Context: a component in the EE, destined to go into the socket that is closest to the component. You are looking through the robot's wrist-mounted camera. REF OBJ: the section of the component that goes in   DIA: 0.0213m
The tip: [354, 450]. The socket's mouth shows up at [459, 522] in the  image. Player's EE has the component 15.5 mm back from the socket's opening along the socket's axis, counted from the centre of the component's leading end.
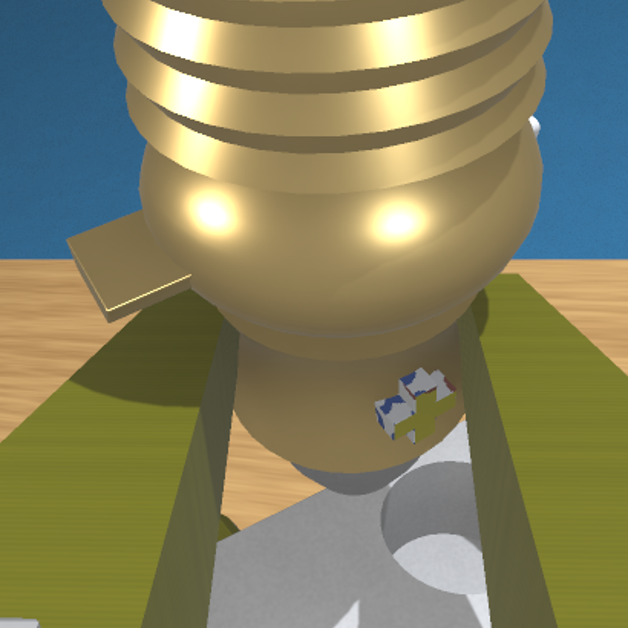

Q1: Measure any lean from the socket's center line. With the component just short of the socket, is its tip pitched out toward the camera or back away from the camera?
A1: Back away from the camera

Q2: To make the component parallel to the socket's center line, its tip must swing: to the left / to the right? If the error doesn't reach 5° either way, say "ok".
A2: ok

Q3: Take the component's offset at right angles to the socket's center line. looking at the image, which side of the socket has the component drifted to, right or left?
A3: left
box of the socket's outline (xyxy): [380, 461, 539, 594]
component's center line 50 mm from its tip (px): [339, 174]
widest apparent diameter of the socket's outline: 162 px
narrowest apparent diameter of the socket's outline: 130 px
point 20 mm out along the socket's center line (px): [469, 430]
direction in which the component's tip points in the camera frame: [0.06, 0.77, 0.64]
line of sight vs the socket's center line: 38°
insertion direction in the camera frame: [0.02, 0.84, 0.54]
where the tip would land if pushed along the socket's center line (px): [354, 520]
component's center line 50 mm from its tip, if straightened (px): [356, 143]
